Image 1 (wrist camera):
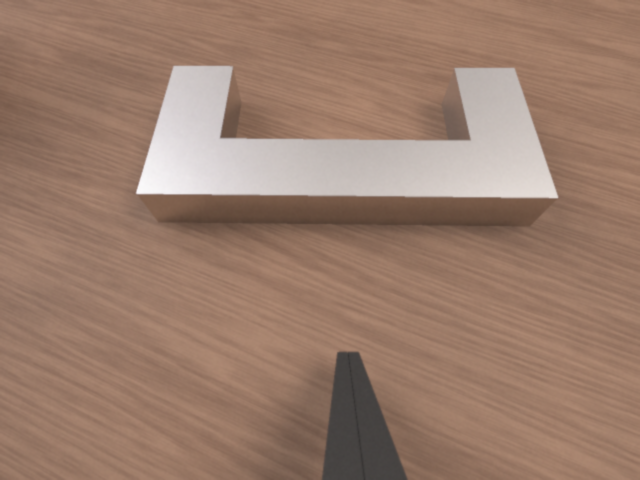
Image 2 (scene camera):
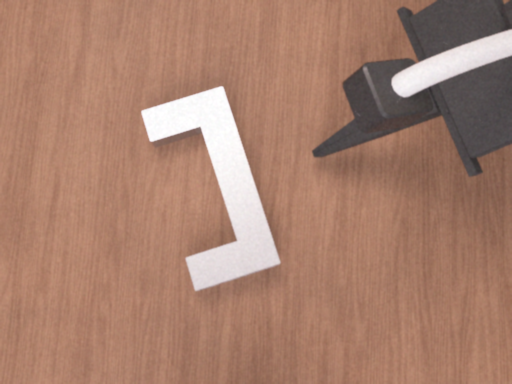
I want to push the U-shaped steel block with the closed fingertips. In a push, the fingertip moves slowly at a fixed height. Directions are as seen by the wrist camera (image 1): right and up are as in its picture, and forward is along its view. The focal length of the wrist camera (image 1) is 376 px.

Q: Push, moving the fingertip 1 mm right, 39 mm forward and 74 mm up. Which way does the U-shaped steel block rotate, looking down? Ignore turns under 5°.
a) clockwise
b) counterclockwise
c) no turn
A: c
